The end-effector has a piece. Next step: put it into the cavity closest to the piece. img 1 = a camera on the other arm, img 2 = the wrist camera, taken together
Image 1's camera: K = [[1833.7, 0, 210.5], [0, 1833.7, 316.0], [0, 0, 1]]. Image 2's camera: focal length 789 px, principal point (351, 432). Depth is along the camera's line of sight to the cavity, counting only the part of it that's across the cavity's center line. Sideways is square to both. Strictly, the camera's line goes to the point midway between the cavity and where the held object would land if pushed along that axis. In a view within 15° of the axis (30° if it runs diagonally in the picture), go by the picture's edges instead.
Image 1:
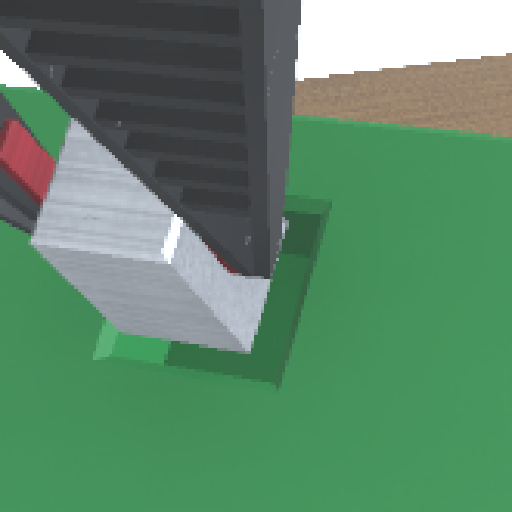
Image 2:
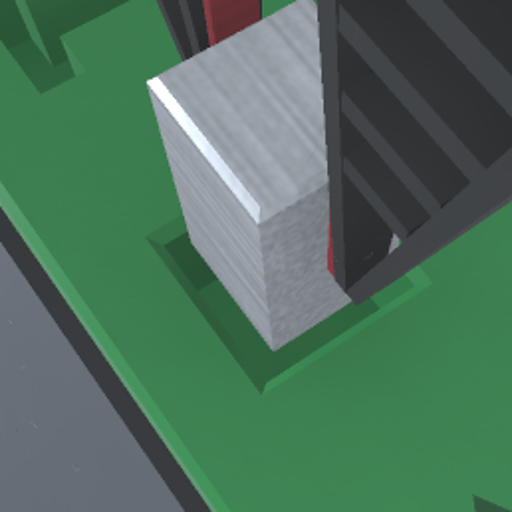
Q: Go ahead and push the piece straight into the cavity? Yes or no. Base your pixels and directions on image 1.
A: Yes. It's lined up and straight, so push it straight in.
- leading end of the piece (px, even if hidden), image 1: (206, 280)
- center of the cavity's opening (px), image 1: (211, 281)
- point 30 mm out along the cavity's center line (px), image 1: (102, 154)
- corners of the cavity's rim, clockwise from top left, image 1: (156, 189), (318, 210), (270, 379), (105, 351)
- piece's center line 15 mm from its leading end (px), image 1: (155, 221)
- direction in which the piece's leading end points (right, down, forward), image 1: [0.33, 0.37, 0.87]
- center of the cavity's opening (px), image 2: (288, 259)
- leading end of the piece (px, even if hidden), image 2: (292, 262)
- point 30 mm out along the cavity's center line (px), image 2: (277, 40)
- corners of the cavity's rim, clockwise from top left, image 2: (161, 239), (310, 151), (416, 280), (265, 378)
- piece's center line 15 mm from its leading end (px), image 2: (287, 175)
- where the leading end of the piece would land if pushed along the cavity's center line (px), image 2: (292, 263)
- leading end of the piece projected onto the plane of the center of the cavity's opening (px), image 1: (207, 280)
